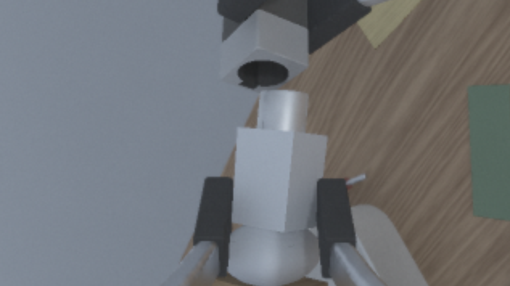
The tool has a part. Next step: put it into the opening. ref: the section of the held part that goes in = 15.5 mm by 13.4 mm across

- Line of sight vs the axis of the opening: 59°
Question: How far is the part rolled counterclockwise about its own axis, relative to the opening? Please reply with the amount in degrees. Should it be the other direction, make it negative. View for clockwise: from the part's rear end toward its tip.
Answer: -25
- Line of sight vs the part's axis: 84°
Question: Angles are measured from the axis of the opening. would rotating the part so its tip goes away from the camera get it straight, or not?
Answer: yes
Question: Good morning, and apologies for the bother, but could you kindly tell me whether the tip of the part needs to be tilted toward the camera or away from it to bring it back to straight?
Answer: Away
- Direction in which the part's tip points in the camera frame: [0.09, -0.99, 0.05]
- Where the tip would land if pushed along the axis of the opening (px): (287, 83)
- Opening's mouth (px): (263, 73)
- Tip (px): (287, 92)
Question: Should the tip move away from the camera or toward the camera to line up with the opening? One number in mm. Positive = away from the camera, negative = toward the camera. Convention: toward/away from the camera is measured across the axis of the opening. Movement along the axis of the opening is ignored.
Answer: -5.4
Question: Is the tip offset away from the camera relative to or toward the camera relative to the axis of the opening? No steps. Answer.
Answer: Away
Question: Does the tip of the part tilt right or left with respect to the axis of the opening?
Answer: Right
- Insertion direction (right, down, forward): [0.01, -0.90, 0.44]
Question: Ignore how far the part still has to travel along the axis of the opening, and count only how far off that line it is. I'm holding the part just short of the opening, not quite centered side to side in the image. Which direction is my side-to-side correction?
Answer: Leftward.
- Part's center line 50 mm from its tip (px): (272, 255)
